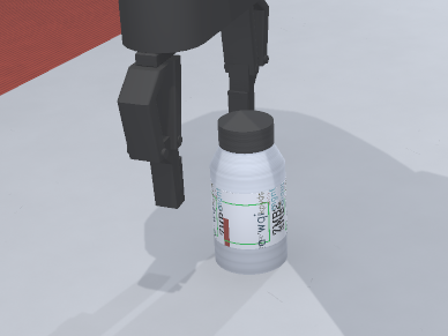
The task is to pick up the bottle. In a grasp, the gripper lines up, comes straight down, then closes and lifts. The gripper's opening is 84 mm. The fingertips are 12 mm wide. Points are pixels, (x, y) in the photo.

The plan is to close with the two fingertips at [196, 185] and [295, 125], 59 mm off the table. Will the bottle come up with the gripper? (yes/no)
yes
